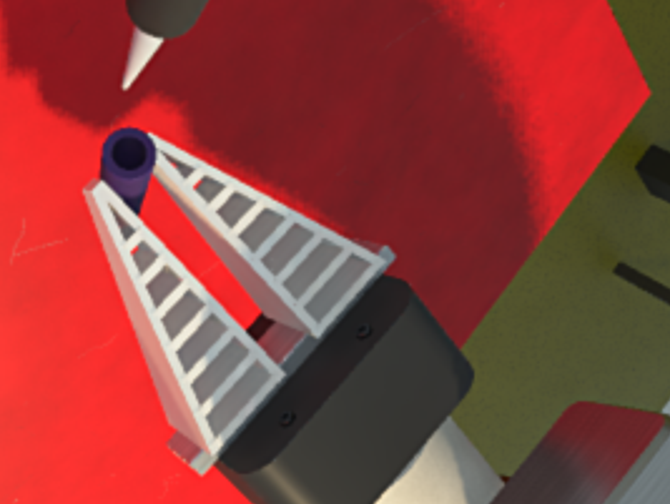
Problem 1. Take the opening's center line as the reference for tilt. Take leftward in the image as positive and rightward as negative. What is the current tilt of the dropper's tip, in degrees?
5°
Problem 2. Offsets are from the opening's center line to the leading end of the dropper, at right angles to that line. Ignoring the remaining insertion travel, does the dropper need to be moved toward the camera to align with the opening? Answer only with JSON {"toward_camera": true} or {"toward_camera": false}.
{"toward_camera": true}
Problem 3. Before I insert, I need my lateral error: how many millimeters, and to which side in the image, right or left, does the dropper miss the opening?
4 mm, left
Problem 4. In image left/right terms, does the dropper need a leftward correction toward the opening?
No
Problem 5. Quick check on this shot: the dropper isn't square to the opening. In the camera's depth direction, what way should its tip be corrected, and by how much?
Toward the camera, 3°
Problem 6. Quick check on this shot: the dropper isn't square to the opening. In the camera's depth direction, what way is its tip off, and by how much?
Away from the camera, 3°
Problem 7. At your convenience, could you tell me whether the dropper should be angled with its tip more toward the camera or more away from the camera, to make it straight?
Toward
